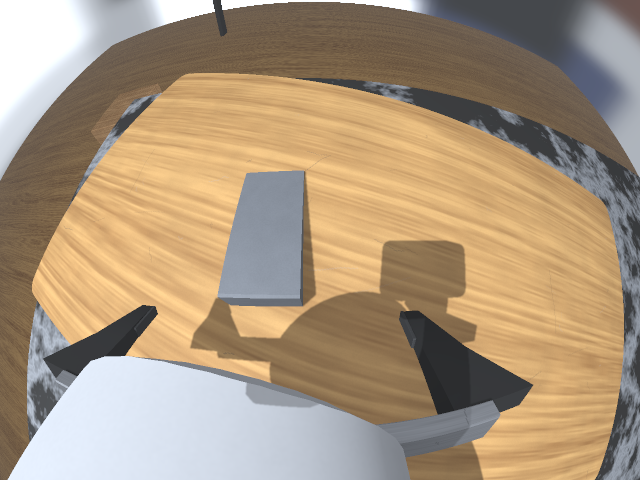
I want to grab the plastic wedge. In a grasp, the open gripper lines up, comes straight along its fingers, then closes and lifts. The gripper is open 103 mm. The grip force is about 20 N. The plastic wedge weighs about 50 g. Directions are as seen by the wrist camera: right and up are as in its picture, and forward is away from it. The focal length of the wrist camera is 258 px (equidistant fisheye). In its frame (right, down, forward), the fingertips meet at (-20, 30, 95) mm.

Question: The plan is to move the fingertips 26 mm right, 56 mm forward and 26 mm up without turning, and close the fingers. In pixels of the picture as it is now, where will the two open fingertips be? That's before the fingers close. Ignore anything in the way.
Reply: (244, 247) and (413, 245)

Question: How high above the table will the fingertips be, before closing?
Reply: 11 mm

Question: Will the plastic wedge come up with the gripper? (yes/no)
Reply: no

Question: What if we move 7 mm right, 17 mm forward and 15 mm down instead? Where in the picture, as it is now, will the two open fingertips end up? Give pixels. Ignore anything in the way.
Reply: (189, 332) and (400, 335)

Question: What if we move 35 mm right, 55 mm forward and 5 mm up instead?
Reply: (258, 283) and (426, 280)

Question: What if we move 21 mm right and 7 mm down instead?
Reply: (199, 329) and (445, 326)

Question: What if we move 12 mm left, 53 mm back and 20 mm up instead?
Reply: (37, 276) and (429, 293)

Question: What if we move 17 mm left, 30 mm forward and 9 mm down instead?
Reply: (164, 308) and (348, 315)

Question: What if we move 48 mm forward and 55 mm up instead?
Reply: (201, 199) and (375, 195)
